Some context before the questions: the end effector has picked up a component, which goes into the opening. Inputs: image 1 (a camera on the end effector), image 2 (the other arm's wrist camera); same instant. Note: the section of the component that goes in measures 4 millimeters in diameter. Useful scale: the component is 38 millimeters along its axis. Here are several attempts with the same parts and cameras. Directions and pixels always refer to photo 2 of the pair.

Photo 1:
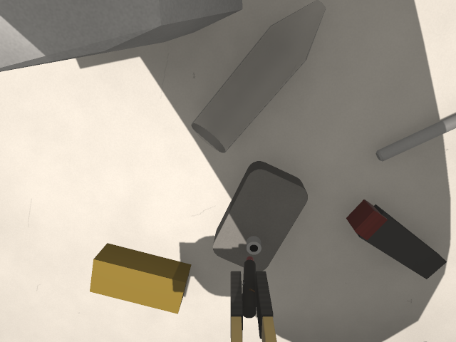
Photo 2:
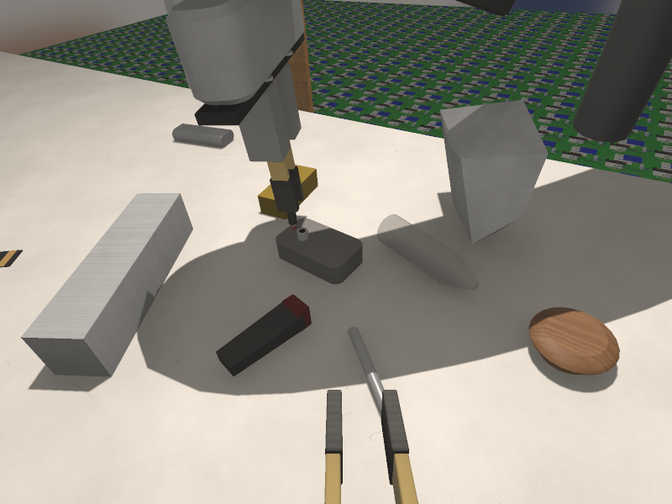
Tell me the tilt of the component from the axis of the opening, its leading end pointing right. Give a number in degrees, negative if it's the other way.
-1

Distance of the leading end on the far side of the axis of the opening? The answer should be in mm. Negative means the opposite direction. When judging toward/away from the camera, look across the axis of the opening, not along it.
4.3

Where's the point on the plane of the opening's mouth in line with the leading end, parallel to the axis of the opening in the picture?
(293, 228)

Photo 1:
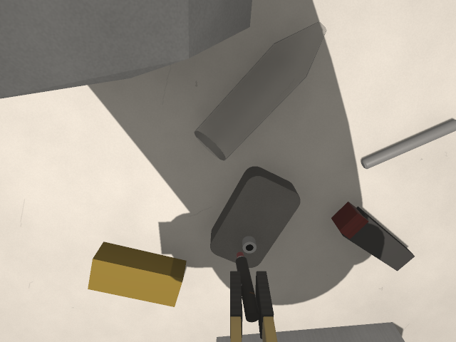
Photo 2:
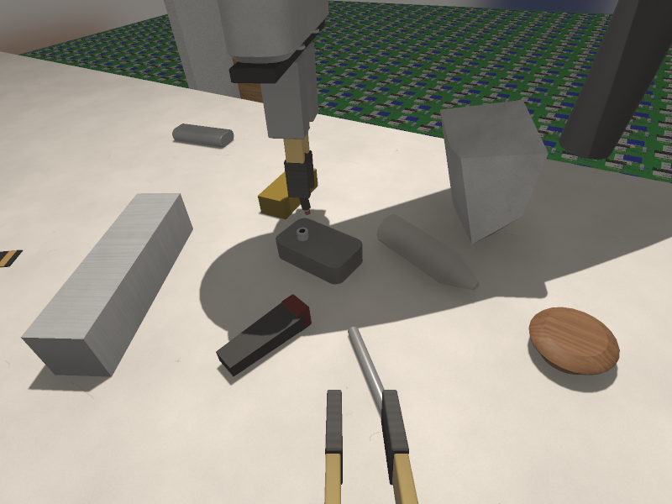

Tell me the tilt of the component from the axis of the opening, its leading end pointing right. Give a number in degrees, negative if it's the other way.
6

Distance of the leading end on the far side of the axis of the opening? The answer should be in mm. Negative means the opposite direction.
4.8

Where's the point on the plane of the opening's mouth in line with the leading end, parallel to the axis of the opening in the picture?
(309, 225)

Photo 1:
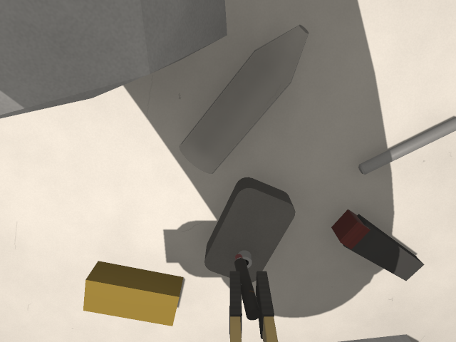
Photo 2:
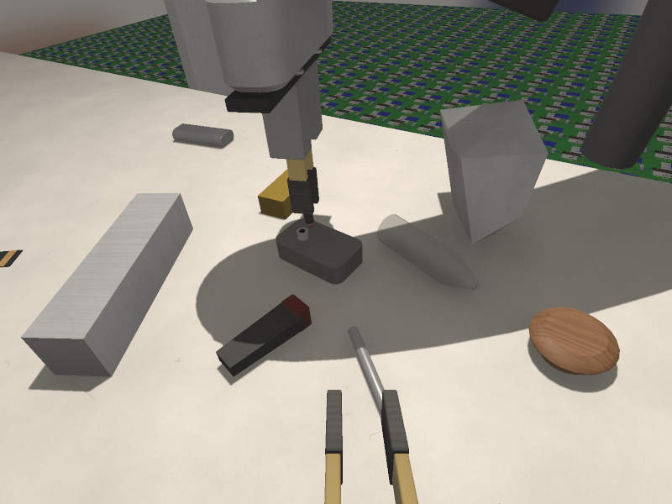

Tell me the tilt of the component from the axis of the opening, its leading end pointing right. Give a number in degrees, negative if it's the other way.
4

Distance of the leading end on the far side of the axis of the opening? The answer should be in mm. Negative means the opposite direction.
1.4

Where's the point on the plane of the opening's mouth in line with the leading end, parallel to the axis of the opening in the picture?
(311, 228)

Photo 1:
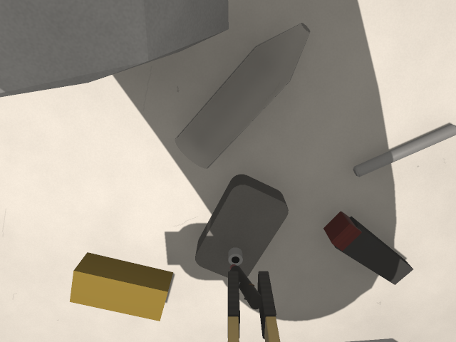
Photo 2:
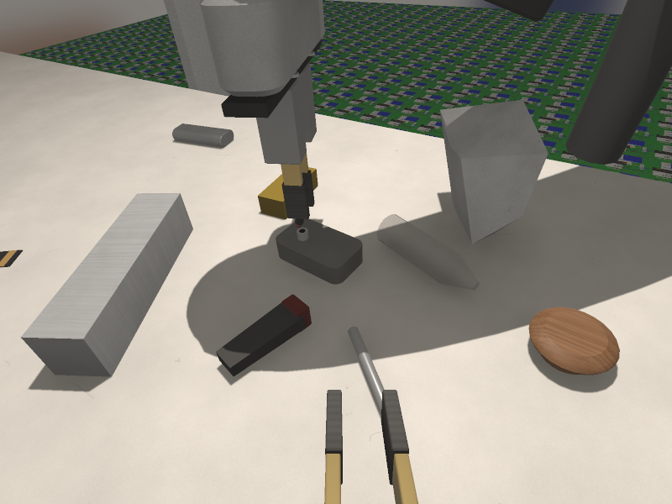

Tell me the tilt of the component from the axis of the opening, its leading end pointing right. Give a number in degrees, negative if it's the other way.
-11

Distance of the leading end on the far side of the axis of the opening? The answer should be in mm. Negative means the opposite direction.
2.0

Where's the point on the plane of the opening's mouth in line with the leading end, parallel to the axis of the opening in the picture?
(299, 229)

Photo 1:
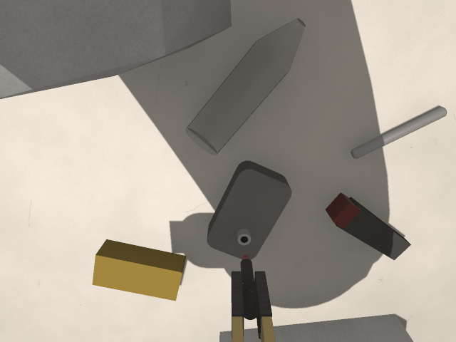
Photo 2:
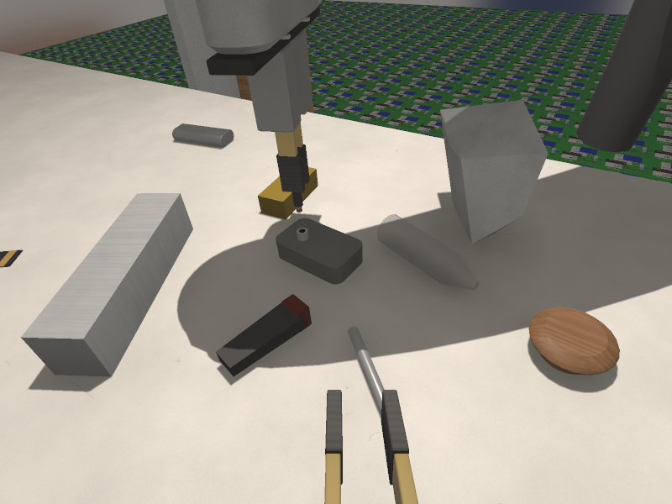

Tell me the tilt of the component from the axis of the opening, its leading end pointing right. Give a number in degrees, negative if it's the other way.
0

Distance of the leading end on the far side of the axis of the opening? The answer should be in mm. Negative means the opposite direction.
0.0

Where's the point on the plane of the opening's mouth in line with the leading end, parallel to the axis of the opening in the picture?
(302, 230)

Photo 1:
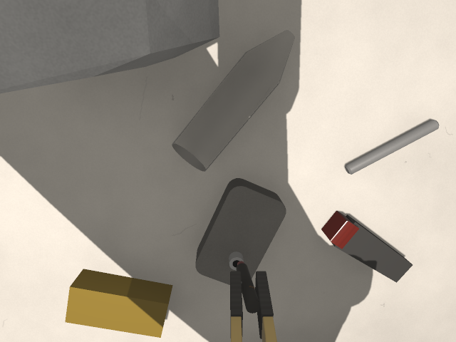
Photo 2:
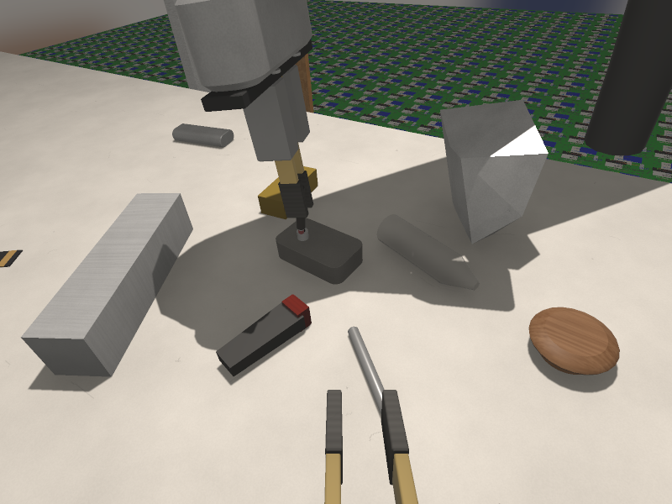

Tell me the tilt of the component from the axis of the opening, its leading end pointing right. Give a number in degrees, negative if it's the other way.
-5

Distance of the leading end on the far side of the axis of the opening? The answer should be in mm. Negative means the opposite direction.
-2.0

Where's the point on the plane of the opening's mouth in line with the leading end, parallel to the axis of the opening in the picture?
(301, 232)
